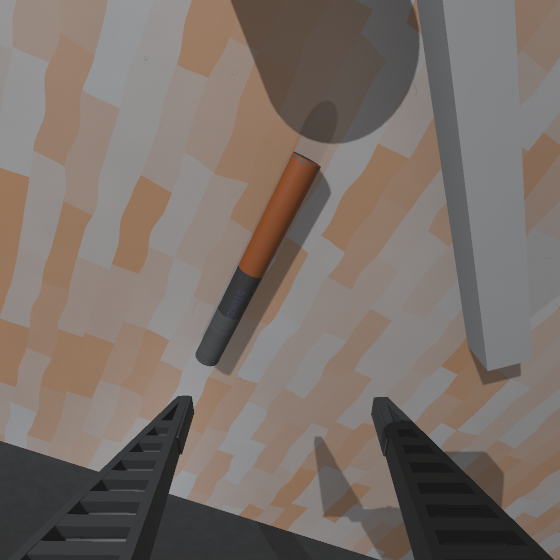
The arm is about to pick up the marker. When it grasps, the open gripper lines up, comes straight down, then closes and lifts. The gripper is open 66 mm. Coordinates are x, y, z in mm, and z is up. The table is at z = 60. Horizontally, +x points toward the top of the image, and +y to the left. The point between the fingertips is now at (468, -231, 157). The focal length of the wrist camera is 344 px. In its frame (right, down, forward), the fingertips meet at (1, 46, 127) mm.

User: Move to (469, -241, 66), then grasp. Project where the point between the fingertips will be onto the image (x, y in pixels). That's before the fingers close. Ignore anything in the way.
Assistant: (298, 287)

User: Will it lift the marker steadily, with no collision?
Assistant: No
